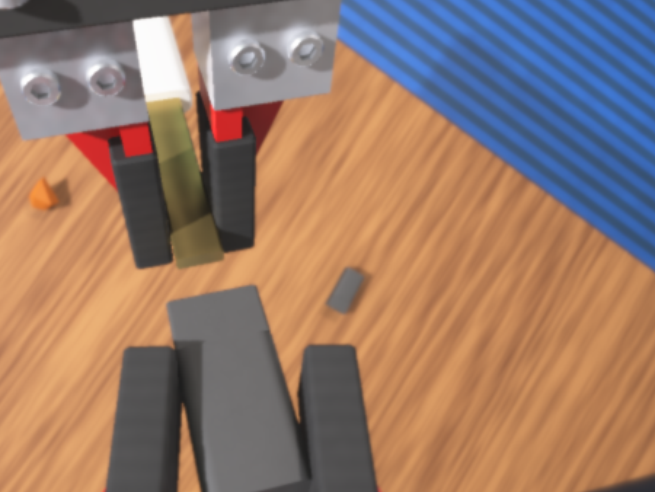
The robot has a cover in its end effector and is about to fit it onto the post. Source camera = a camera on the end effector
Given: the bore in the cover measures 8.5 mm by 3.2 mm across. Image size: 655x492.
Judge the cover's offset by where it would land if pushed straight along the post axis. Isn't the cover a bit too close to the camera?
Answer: Yes

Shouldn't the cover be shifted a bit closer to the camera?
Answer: No
